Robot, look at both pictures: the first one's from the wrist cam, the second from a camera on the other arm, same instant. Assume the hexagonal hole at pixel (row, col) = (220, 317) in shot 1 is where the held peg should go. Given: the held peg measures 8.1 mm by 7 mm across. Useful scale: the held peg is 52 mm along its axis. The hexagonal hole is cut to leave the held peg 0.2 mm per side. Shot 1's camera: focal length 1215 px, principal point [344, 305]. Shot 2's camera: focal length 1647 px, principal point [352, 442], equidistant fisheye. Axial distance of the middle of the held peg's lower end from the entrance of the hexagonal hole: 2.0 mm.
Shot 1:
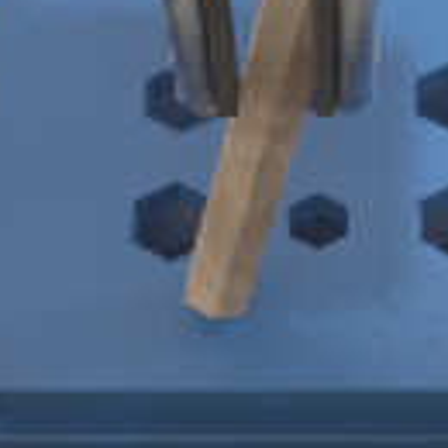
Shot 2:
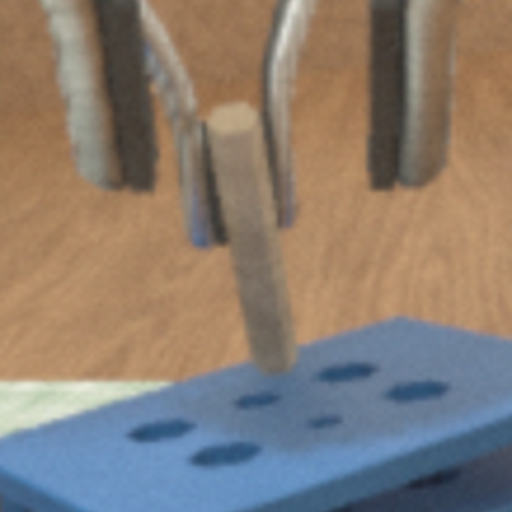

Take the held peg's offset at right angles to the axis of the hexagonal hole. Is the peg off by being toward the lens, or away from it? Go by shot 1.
Toward the lens, 10.5 mm.
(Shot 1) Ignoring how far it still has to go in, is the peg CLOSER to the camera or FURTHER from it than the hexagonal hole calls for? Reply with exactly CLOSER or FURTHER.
CLOSER
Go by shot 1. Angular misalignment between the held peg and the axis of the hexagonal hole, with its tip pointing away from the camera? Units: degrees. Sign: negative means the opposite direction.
-25
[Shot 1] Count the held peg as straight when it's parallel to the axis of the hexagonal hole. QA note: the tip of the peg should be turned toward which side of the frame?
Right
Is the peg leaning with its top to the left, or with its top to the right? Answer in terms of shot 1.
Top to the right
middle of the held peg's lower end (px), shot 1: [215, 298]
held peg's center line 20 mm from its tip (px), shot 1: [257, 150]
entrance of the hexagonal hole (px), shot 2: [256, 400]
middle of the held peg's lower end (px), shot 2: [275, 359]
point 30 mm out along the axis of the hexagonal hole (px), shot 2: [229, 219]
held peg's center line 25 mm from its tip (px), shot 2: [256, 252]
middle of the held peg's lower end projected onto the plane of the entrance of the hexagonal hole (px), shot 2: [276, 370]
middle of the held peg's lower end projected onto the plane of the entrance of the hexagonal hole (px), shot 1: [216, 306]
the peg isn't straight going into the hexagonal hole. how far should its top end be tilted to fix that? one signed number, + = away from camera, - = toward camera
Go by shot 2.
+31°
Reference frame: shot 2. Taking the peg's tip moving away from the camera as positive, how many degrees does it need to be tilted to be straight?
-31°
